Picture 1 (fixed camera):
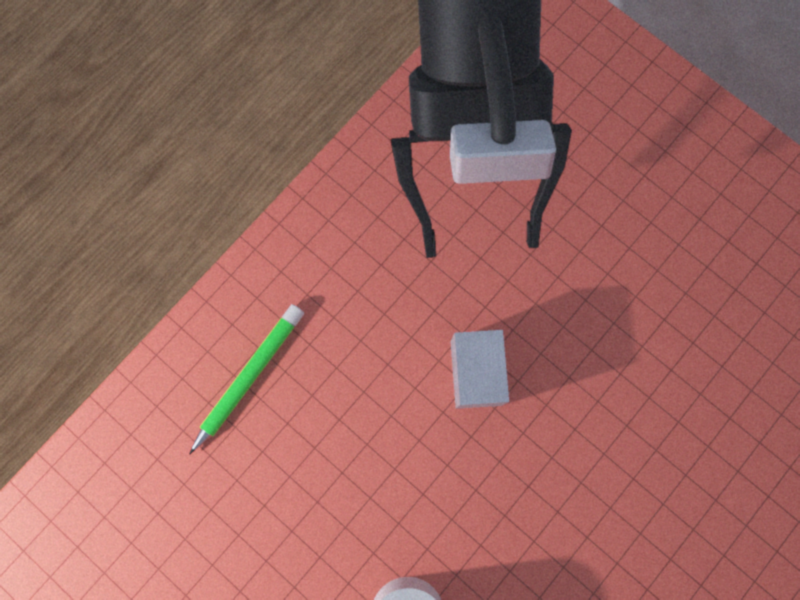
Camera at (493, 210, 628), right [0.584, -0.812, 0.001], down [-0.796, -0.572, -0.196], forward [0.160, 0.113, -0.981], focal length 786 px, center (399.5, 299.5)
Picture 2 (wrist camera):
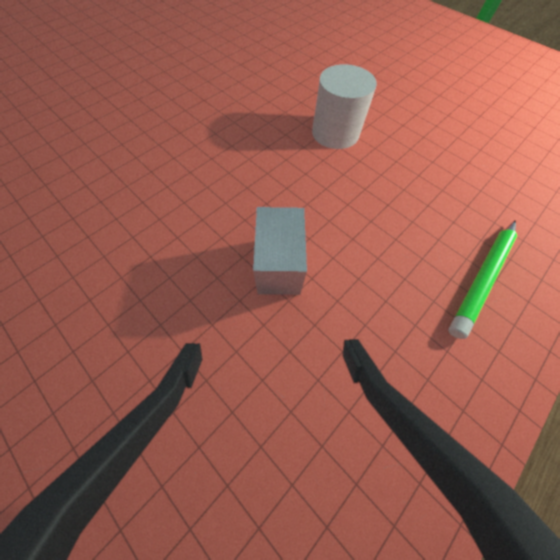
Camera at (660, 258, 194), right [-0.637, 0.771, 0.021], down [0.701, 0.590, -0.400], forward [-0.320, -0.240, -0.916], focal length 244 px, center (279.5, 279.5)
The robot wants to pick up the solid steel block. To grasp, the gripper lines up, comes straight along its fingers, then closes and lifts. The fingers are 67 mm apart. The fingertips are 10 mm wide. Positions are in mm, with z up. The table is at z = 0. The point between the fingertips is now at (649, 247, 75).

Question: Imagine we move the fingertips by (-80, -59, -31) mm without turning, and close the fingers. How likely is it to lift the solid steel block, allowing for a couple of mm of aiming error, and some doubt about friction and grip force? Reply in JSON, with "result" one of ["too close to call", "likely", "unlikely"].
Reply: {"result": "too close to call"}
